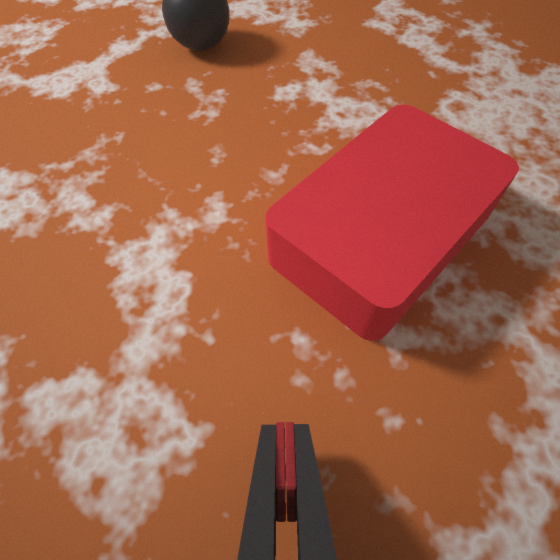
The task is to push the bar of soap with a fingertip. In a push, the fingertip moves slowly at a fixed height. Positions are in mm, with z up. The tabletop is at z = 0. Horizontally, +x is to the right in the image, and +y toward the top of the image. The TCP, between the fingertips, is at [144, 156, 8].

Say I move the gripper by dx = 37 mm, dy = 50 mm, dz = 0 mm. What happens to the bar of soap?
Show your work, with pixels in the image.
The push goes from [285, 436] to [394, 282].
In the image, it goes mostly up.
The center of mass is at [389, 212]. Projected to the push's height, it's at [387, 219].
The push's line passes right of the center of mass.
Pushing up, right of the center of mass, turns it counterclockwise.
Answer: It slides, and turns counterclockwise by about 10° (seen from above).
